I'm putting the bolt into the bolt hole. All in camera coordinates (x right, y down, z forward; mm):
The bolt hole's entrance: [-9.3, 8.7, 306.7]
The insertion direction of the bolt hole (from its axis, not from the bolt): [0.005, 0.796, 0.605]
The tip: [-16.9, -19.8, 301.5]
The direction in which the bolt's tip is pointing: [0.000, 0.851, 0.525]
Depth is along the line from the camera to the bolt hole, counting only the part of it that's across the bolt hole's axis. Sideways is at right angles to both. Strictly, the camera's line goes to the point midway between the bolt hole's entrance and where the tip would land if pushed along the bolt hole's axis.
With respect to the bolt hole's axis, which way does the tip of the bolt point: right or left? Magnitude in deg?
1° left
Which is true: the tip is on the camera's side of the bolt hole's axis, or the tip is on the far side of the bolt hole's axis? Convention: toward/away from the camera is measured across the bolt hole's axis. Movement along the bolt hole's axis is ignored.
Far side
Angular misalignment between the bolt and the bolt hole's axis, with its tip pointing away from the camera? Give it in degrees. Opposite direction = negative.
-6
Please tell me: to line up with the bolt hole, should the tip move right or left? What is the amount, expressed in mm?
6.7 mm right
